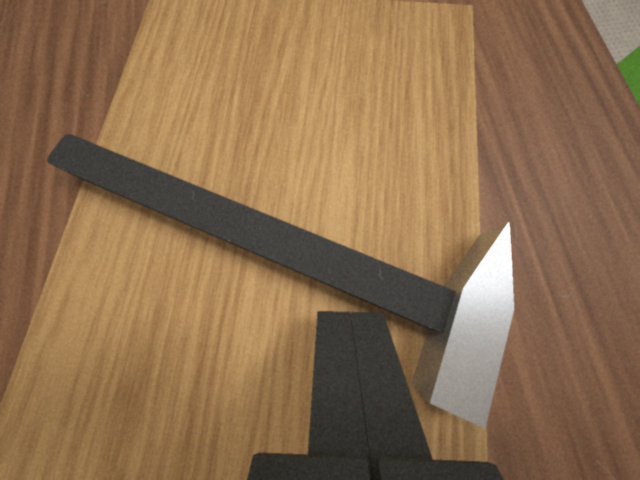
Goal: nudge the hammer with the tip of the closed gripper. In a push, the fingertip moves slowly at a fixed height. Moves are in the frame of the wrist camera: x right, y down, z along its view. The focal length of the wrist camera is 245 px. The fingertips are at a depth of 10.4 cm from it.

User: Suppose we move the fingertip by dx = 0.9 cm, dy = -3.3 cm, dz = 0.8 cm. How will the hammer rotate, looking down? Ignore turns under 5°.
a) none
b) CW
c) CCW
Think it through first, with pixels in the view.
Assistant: The push goes from (348, 327) to (366, 248).
In the view, it goes mostly up.
The center of mass is at (428, 310).
The push's line passes left of the center of mass.
Pushing up, left of the center of mass, turns it clockwise.
Answer: b

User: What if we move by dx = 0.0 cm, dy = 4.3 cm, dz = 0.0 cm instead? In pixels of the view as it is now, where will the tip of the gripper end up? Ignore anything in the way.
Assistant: (348, 428)

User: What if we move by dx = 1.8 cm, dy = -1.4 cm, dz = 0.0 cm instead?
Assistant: (392, 293)

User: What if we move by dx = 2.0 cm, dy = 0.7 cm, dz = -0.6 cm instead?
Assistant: (400, 350)

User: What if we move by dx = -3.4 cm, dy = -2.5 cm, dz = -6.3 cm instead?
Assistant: (190, 308)

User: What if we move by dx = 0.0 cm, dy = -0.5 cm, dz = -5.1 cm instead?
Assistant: (376, 386)

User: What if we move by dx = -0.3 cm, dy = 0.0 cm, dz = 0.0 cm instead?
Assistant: (342, 327)
